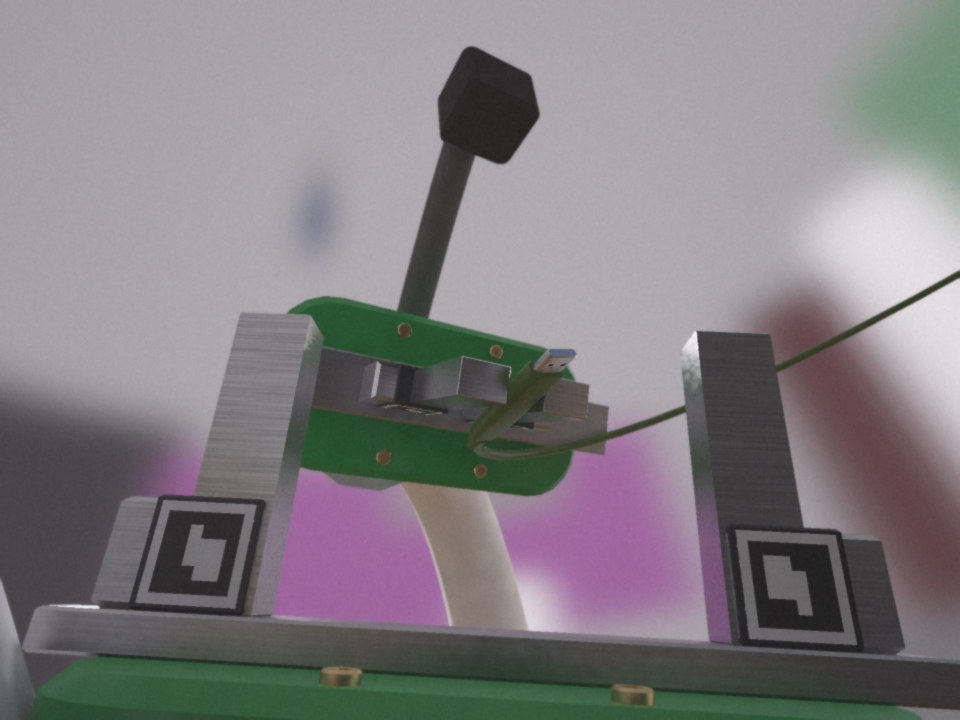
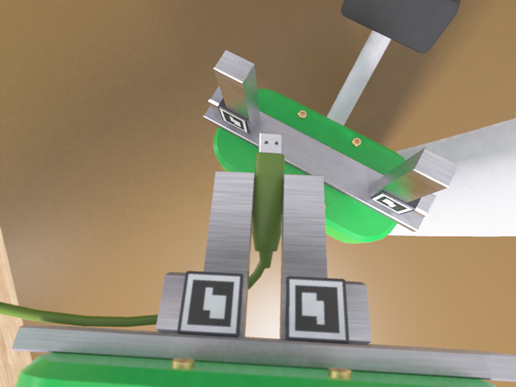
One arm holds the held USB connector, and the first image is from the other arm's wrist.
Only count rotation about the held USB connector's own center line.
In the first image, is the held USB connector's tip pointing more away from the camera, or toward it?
Toward
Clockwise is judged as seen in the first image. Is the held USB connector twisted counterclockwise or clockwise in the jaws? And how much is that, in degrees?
Counterclockwise, 15°
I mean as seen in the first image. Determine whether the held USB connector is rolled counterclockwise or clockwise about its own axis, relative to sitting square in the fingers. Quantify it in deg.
Counterclockwise, 15°
